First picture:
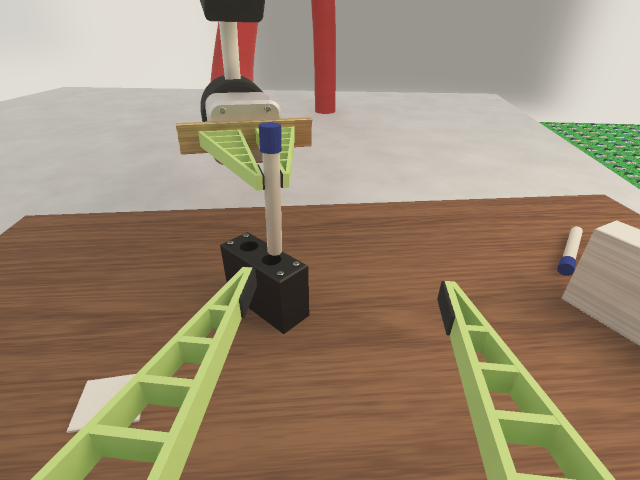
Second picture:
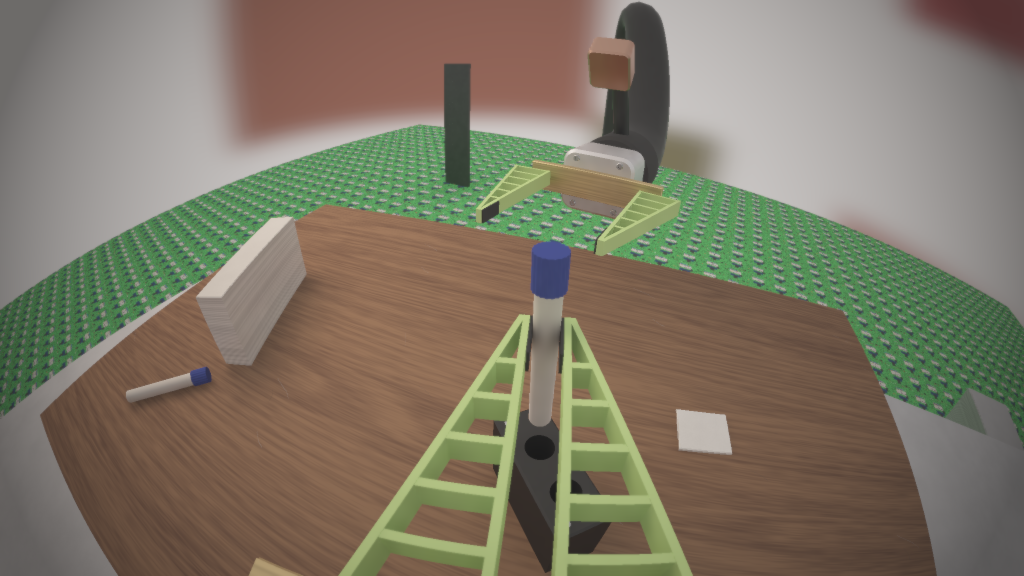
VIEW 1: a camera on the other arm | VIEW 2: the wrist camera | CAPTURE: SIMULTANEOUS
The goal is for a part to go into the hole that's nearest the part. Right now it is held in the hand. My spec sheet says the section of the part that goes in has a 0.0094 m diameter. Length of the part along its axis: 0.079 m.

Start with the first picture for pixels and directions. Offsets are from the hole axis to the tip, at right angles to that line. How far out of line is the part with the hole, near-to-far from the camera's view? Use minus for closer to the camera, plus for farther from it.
-7.1 mm

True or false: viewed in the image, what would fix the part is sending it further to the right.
False

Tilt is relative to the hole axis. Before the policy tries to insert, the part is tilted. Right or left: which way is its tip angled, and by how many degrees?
Left, 2 degrees

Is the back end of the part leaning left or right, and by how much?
Right, 2°

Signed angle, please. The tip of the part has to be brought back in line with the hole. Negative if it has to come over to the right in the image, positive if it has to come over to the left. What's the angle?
-2°
